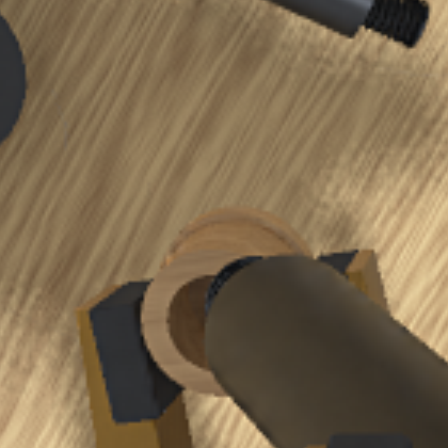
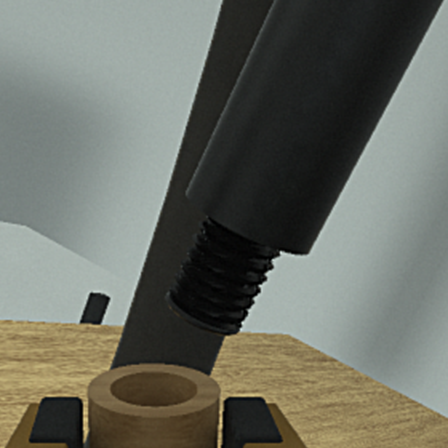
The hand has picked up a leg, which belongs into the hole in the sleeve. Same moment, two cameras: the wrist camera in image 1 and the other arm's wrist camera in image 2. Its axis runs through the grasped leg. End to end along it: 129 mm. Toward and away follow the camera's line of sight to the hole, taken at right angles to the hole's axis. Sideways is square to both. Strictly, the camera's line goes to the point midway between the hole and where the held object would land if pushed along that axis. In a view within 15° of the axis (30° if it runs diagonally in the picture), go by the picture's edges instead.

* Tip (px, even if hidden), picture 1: [252, 303]
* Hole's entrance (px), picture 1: [217, 324]
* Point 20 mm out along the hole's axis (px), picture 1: [195, 359]
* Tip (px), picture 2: [201, 315]
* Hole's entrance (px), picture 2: [153, 388]
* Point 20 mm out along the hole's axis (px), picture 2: [155, 285]
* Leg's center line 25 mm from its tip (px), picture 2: [263, 191]
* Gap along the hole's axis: 13 mm
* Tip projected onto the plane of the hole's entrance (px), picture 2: [198, 376]
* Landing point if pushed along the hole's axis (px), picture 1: [263, 283]
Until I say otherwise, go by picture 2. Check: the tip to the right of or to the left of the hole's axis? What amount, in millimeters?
Right, 9 mm
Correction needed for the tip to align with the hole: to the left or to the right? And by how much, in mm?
Left, 9 mm
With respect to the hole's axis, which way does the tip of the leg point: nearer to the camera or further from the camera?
Further
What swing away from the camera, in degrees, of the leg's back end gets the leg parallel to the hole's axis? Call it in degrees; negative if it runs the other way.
3
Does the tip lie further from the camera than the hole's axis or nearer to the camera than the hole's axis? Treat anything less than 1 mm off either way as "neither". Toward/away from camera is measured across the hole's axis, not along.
Further
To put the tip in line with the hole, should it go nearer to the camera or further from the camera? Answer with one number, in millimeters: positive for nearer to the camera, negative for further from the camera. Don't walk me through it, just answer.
6
